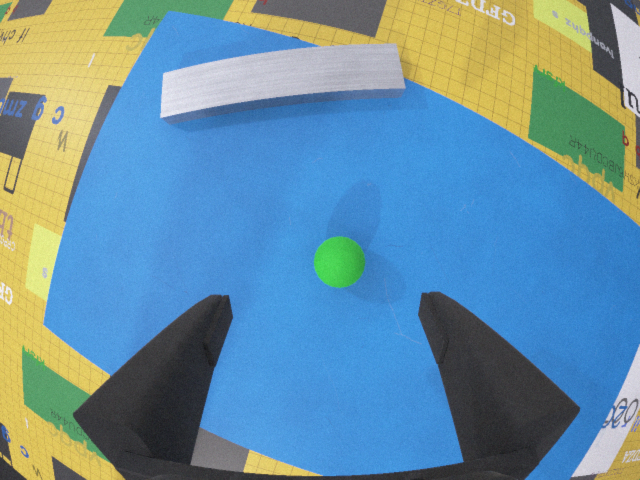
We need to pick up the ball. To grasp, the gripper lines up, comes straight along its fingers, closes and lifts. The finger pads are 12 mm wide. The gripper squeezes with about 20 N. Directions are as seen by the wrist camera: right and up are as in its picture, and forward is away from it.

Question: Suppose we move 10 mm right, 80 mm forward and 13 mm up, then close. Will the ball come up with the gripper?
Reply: Yes
